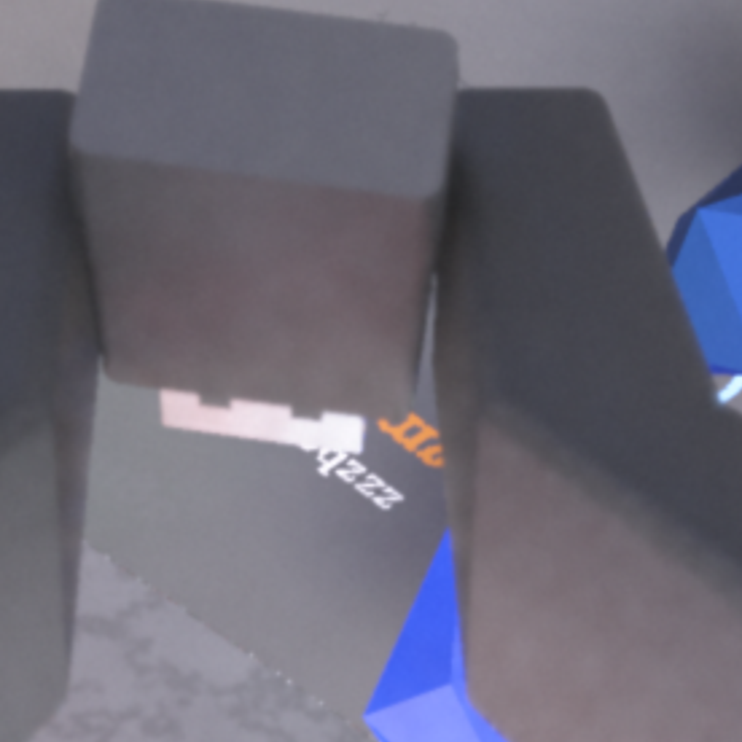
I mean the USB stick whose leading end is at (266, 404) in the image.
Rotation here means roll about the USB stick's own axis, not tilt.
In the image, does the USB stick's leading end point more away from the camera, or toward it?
Away

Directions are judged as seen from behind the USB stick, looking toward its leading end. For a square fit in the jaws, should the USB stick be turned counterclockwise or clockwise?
Counterclockwise

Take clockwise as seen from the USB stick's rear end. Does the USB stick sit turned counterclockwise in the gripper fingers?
No
